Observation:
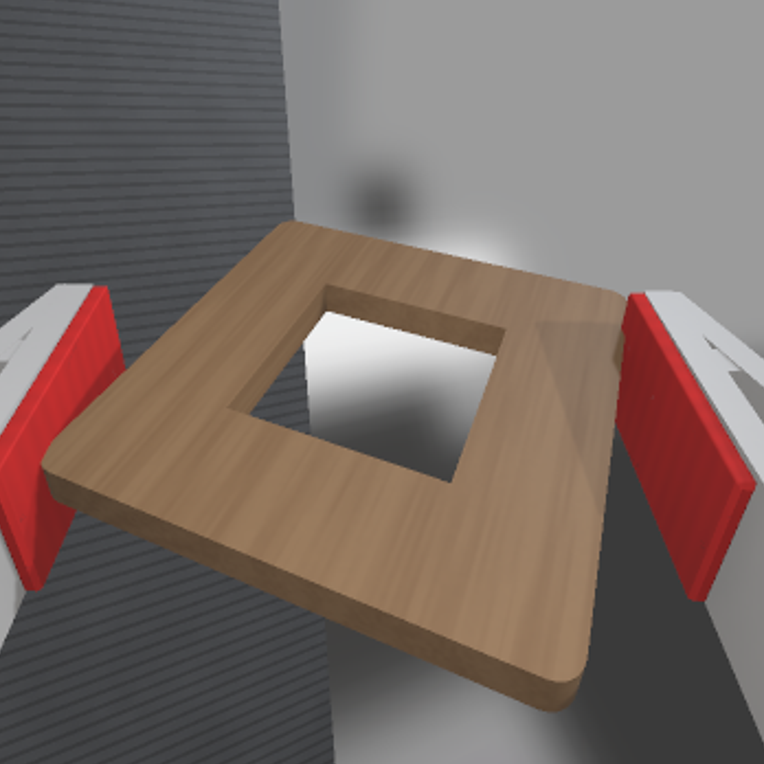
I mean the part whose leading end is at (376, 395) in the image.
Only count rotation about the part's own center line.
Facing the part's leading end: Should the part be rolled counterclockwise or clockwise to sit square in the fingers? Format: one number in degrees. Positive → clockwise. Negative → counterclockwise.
22

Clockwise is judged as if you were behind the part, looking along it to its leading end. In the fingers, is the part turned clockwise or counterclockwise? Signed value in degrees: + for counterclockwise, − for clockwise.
-22
